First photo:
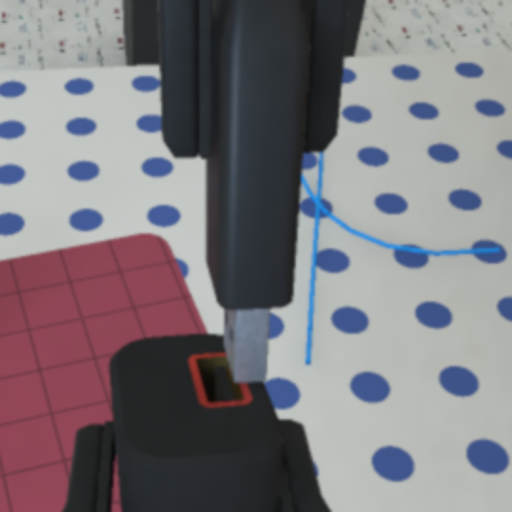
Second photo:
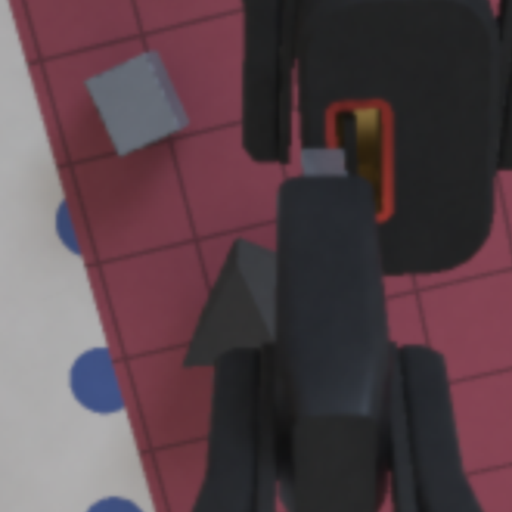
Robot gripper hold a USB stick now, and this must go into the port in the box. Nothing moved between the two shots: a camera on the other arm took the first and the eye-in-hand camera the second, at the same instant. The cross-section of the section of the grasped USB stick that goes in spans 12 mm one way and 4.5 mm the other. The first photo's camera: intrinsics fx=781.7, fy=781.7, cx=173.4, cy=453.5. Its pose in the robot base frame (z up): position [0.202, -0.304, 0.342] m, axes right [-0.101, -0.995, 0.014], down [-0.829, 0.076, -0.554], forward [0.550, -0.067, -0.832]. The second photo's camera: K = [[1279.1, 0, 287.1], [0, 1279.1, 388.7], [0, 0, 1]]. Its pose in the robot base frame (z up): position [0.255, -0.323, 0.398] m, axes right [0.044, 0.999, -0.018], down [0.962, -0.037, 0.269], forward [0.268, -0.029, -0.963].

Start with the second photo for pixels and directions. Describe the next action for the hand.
Twist the USB stick 3° counterclockwise, as seen from its rear end. Shift the USB stick 4.3 mm right and 3.7 mm closer to the camera. Then guide it straight in.
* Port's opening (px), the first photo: (218,378)
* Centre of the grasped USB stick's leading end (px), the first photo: (244,362)
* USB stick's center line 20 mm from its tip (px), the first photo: (248,222)
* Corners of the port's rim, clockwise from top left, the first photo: (194,358), (229,355), (245,400), (207,403)
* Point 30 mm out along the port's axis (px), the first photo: (221,151)
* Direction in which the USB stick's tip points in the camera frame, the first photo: [0.02, 0.82, 0.58]
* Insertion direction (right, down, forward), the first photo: [0.02, 0.82, 0.58]
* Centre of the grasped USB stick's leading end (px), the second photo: (322,197)
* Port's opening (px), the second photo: (360,163)
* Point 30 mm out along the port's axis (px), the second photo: (375,317)
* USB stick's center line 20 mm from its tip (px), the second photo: (326,295)
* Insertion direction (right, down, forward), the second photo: [0.00, -0.60, 0.80]
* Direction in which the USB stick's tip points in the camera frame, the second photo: [0.00, -0.60, 0.80]
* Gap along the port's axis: 0.2 mm
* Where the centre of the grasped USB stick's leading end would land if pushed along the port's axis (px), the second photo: (322,197)
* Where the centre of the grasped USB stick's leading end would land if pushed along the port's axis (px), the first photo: (244,363)
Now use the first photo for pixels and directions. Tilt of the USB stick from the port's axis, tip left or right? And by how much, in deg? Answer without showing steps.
0°
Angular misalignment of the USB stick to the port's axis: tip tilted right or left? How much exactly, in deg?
0°
